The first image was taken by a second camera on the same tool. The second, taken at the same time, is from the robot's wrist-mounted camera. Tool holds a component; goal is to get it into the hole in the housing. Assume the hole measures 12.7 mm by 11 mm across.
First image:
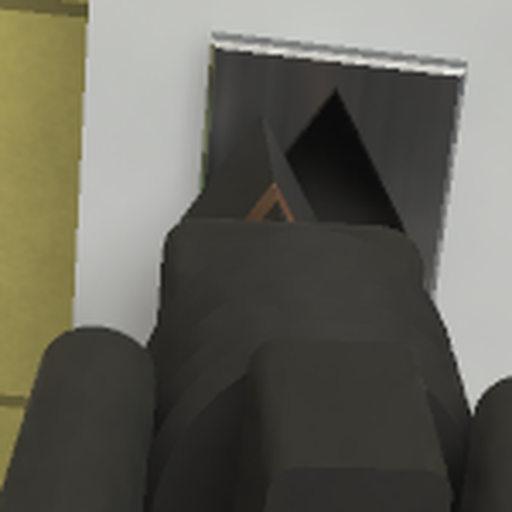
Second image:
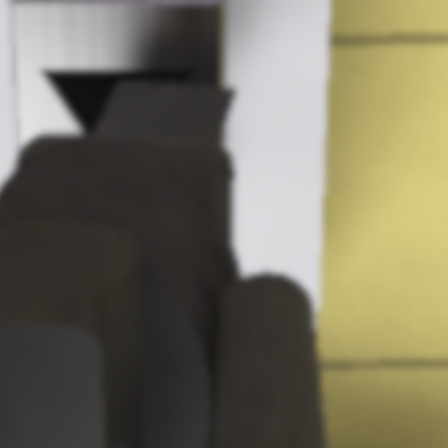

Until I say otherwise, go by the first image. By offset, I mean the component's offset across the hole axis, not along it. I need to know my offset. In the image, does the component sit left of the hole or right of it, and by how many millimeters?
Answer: Left of it, 5.2 mm
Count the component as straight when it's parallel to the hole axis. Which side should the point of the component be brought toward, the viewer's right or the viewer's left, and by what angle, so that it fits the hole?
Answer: The viewer's right, 9°
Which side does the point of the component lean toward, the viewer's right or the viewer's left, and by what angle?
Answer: The viewer's left, 9°
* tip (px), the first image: (253, 183)
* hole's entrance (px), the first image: (325, 185)
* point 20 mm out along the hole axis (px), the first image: (311, 318)
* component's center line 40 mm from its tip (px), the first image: (306, 494)
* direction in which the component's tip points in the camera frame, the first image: [-0.15, -0.52, 0.84]
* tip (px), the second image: (179, 114)
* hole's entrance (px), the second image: (119, 110)
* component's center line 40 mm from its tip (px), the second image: (86, 358)
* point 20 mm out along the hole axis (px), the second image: (109, 219)
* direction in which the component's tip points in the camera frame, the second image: [0.15, -0.49, 0.86]
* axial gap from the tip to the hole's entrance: 0.9 mm
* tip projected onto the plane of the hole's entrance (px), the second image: (179, 110)
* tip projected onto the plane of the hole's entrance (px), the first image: (254, 178)
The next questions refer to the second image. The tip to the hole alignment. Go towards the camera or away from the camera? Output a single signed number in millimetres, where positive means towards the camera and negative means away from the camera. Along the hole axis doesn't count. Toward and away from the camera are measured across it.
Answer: -0.4
